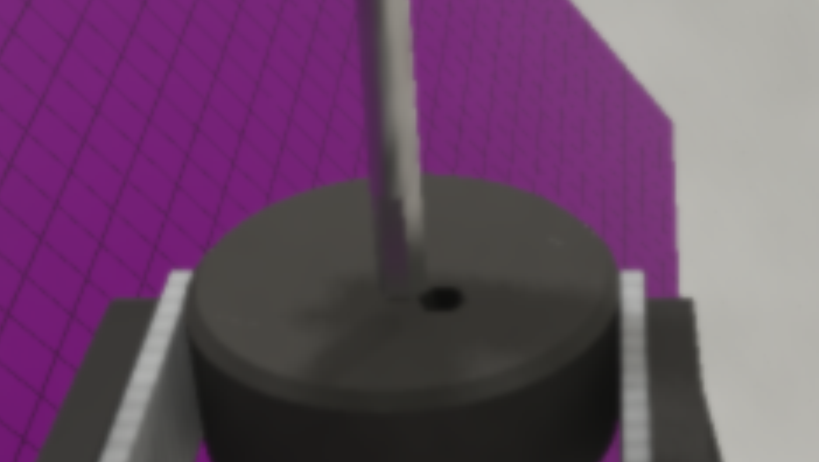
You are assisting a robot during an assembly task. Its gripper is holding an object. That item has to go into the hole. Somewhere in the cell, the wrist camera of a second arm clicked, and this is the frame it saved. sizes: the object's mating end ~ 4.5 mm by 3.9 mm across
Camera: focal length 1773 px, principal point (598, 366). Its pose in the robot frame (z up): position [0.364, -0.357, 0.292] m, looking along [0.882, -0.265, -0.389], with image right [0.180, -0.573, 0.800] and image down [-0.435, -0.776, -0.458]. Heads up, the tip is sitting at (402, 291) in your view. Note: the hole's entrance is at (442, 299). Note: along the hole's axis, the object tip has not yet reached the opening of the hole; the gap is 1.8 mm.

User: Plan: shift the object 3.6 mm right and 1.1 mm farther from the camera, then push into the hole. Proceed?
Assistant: No. Tilt the object's back end 6.2° closer to the camera, pivoting on its tip. Turn it 2.4° clockwise, as seen from its back end. Then make that move, and guide it straight in.
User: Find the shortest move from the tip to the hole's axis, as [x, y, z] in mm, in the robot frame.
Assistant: [2.1, -1.6, 2.6]
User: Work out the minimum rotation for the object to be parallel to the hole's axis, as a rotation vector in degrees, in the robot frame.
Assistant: [2, -3, 5]
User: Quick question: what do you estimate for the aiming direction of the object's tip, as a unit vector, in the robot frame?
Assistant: [0.04, -0.81, -0.58]
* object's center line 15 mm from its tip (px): (391, 135)
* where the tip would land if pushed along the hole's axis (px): (403, 308)
